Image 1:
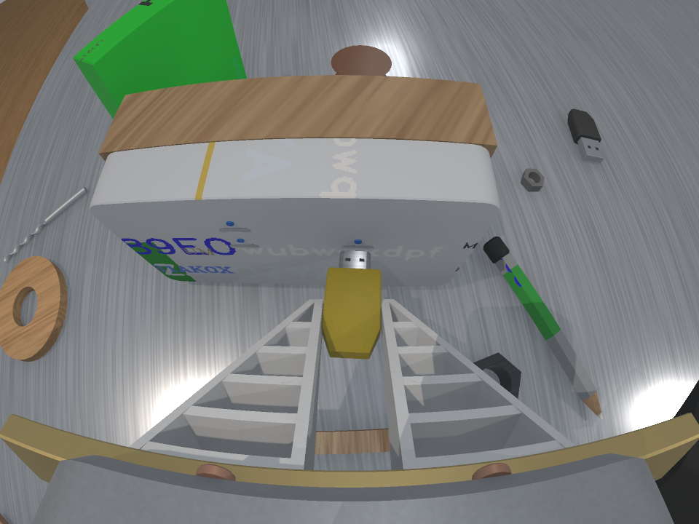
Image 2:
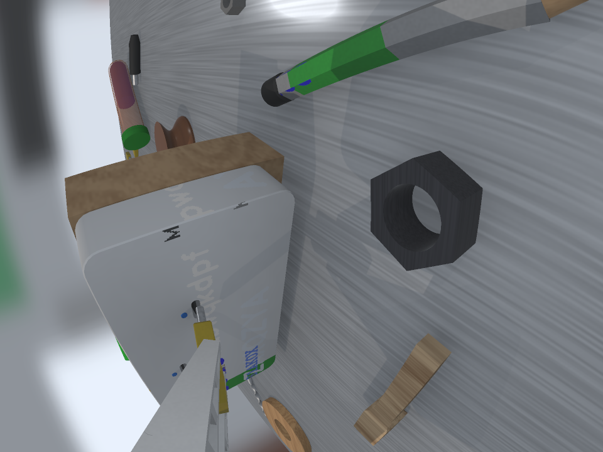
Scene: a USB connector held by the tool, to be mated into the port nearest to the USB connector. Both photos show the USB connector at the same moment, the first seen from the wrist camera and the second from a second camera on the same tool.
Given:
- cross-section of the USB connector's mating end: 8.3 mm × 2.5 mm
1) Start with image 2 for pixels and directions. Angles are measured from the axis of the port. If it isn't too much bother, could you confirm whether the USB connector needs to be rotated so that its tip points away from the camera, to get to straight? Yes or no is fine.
No

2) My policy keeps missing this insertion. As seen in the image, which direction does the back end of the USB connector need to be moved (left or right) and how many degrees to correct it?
Right, 17.6 degrees

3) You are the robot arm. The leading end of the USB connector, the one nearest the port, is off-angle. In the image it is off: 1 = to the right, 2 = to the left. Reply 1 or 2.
1

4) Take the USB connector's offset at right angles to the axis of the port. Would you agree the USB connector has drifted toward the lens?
No
